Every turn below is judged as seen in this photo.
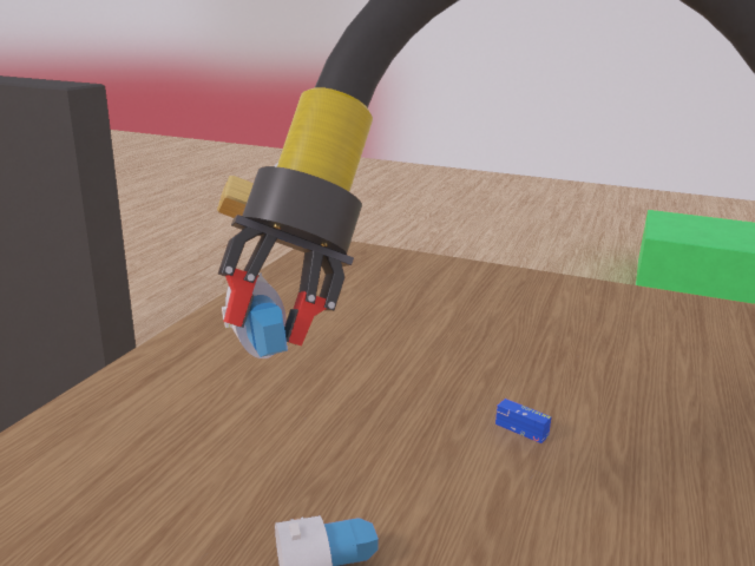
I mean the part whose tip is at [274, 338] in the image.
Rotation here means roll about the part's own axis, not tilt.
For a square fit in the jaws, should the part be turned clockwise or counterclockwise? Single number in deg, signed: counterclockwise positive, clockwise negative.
-29.4
